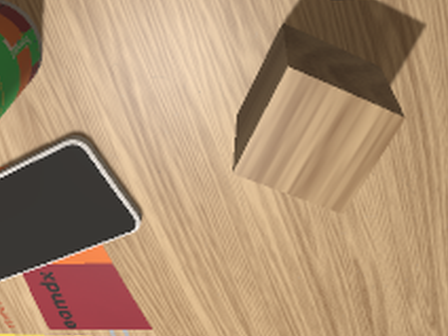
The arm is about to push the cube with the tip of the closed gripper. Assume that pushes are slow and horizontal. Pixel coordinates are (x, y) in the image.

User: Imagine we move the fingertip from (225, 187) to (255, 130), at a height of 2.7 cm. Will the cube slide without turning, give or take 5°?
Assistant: No

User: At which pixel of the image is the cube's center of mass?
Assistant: (312, 116)

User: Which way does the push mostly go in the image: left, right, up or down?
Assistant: up
